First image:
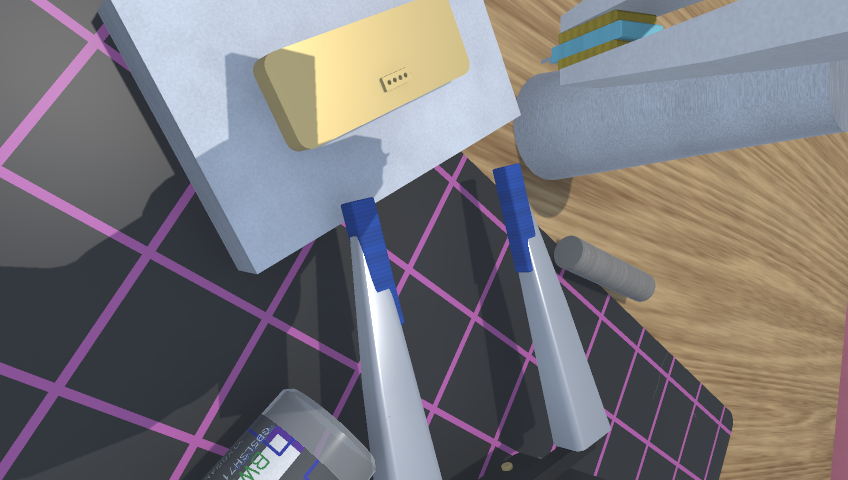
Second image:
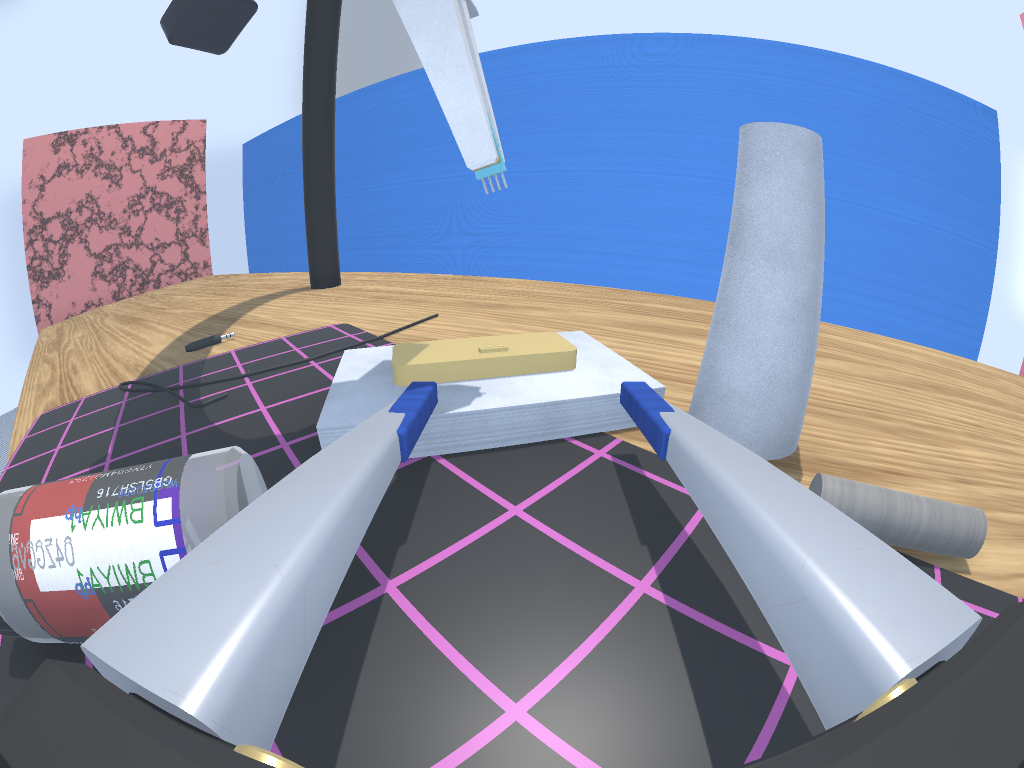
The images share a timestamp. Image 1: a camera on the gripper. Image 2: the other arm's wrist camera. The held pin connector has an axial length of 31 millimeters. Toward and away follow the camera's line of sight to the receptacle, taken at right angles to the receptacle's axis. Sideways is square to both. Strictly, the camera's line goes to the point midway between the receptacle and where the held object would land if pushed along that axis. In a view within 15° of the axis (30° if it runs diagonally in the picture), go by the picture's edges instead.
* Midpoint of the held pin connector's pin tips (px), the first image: [555, 63]
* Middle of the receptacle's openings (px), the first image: [397, 78]
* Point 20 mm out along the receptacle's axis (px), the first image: [434, 66]
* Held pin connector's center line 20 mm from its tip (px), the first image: [606, 44]
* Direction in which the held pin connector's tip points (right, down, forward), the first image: [-0.37, -0.07, 0.93]
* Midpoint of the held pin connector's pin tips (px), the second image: [496, 190]
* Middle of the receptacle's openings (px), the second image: [493, 346]
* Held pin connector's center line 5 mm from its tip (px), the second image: [493, 178]
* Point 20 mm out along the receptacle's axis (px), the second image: [492, 300]
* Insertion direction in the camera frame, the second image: [0.00, 0.92, 0.38]
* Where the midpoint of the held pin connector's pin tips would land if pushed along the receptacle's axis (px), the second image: [497, 353]
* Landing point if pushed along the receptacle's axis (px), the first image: [406, 102]

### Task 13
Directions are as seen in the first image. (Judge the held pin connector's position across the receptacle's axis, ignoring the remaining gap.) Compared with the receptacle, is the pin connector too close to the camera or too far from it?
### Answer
Too far

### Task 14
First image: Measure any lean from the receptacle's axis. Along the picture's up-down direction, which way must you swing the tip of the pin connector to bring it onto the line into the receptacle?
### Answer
Upward

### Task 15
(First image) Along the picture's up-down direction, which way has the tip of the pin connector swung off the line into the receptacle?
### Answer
Downward

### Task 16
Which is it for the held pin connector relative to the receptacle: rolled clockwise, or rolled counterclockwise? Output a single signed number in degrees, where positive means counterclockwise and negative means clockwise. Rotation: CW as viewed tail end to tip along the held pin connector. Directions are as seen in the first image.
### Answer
-26

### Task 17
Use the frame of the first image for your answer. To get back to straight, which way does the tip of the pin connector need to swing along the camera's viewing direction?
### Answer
Toward the camera
